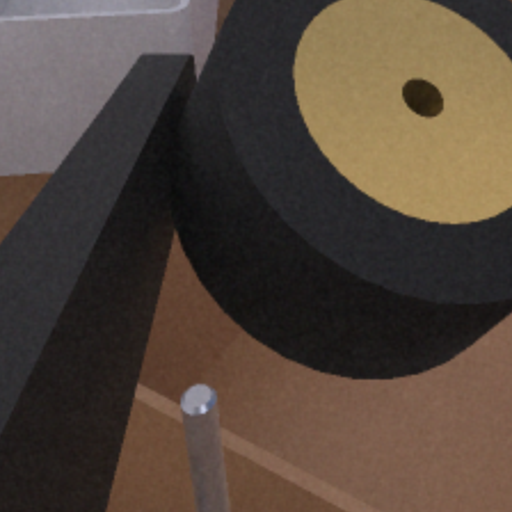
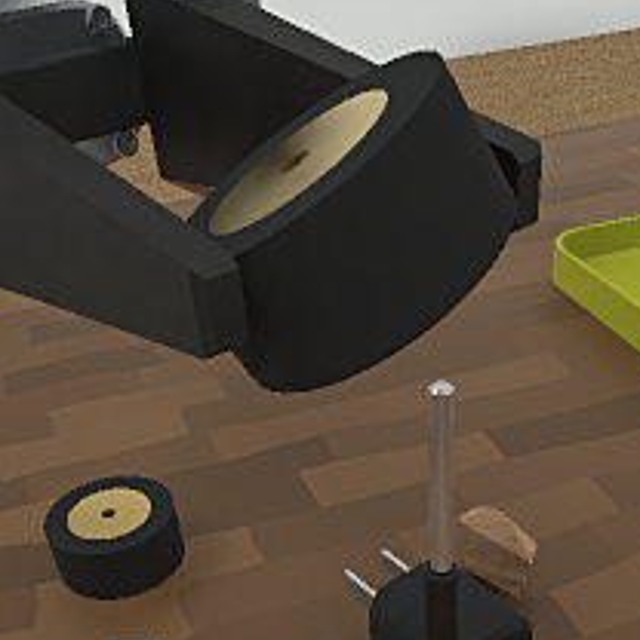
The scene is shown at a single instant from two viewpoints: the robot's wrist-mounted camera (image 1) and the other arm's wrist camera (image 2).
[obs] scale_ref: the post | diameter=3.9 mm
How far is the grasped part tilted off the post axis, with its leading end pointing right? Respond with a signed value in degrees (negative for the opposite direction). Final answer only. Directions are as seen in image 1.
-19
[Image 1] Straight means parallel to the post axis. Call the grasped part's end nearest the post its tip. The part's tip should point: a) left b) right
b
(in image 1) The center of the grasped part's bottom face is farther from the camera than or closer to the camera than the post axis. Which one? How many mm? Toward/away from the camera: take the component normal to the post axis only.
3.6 mm farther
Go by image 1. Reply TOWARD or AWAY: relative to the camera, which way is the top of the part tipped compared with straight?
TOWARD
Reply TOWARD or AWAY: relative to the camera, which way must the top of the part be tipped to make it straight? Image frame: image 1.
AWAY
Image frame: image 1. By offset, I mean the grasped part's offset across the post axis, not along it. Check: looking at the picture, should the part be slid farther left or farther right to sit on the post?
Farther left
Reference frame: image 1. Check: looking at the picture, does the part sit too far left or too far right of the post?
Too far right
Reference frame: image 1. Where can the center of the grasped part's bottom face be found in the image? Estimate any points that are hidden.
x=350, y=192
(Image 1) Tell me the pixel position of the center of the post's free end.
x=198, y=395
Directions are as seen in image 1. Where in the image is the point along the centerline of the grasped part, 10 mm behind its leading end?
x=388, y=143
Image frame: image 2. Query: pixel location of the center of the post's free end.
x=441, y=385
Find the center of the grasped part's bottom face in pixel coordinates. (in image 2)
x=379, y=289
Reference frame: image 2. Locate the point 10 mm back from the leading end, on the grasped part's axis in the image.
x=334, y=221
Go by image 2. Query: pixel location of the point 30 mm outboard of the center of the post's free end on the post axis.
x=441, y=183
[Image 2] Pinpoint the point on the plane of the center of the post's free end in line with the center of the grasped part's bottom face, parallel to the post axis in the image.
x=386, y=444
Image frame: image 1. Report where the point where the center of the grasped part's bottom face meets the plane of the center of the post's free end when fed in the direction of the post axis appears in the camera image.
x=352, y=347
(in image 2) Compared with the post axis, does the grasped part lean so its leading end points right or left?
right
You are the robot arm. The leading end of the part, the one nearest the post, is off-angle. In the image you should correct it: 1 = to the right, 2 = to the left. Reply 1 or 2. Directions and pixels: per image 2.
2
